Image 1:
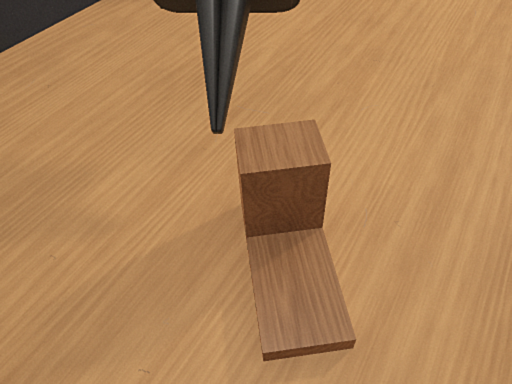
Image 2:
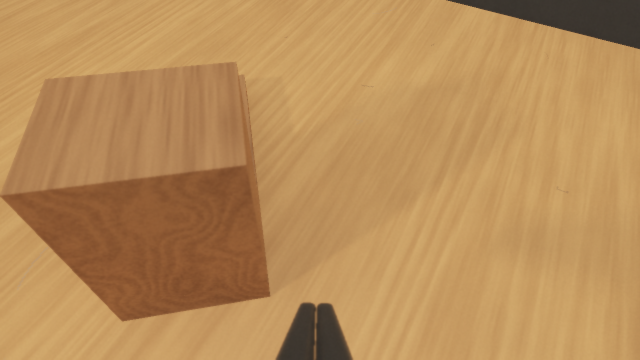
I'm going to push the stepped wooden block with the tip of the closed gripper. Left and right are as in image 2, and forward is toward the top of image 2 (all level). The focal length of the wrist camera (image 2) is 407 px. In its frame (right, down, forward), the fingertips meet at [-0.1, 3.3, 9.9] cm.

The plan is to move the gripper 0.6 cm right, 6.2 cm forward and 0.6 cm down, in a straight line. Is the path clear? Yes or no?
Yes

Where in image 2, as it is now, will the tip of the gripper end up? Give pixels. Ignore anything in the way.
[335, 149]

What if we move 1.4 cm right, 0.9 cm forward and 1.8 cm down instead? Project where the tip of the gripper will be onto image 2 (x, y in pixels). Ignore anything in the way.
[363, 309]
